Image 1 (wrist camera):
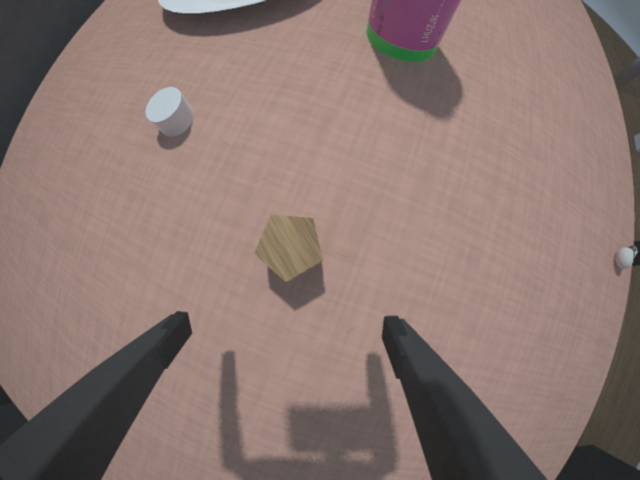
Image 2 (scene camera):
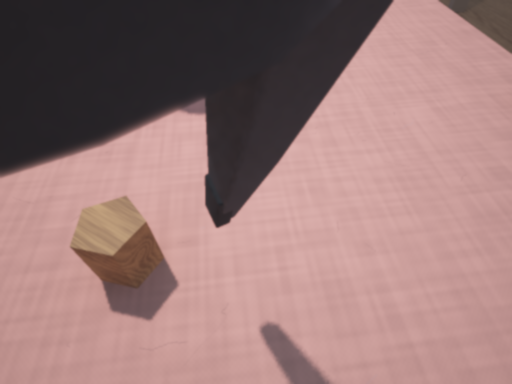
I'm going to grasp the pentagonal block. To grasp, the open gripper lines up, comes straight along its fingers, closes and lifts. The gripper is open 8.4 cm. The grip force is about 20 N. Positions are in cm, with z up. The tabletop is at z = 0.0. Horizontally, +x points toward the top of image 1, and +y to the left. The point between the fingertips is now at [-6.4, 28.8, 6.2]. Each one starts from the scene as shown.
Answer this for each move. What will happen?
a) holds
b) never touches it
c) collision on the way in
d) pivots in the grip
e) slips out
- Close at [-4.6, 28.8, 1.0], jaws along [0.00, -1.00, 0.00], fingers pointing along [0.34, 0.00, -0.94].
e
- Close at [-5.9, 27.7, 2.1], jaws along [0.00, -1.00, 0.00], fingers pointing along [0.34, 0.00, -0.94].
b
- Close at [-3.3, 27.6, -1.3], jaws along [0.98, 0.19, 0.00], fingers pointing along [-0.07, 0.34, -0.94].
c
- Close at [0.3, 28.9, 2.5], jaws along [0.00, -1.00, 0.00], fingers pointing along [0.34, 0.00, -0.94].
b
